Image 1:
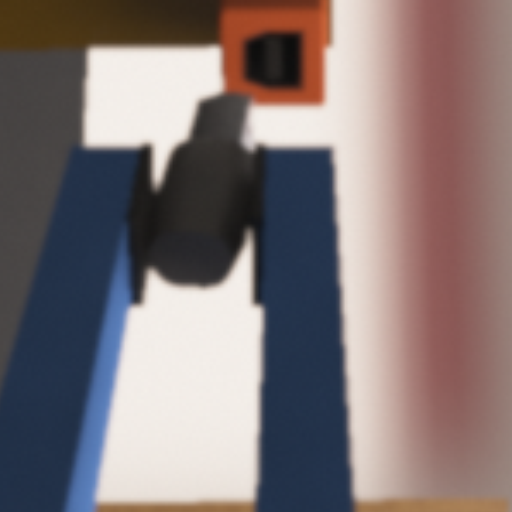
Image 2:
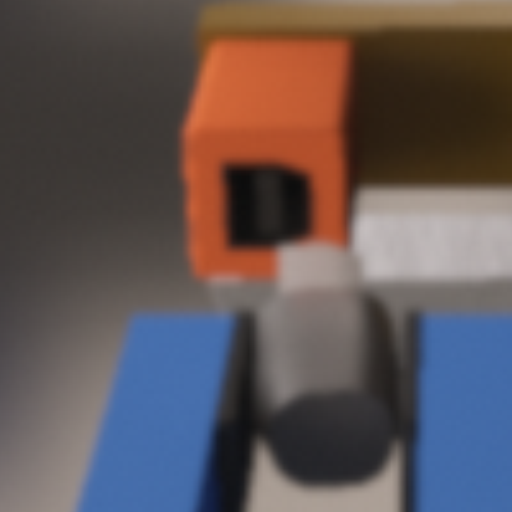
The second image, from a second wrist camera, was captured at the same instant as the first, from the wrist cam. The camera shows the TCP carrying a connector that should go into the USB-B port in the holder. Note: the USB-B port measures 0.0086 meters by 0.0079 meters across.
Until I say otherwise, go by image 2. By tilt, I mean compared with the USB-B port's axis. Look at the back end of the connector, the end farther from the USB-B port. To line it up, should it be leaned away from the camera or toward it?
Away
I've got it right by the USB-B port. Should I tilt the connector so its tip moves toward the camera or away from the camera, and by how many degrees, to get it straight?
Tip toward the camera, 5°
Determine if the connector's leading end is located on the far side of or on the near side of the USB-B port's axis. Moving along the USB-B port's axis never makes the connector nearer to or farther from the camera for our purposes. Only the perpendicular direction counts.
Near side
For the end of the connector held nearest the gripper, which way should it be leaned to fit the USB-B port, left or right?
left
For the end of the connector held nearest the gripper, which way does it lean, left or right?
right
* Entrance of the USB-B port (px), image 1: [273, 60]
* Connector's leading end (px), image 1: [225, 117]
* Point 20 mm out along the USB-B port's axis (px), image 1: [271, 127]
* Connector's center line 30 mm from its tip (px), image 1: [191, 258]
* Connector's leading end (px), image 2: [320, 285]
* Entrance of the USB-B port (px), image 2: [268, 205]
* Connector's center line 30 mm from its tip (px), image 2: [331, 437]
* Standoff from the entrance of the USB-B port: 17 mm
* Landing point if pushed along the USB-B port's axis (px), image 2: [331, 204]
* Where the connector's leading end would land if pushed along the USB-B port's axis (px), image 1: [230, 60]
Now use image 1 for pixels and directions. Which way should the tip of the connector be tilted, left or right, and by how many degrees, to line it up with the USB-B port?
Left, 5 degrees
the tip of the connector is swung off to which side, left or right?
right
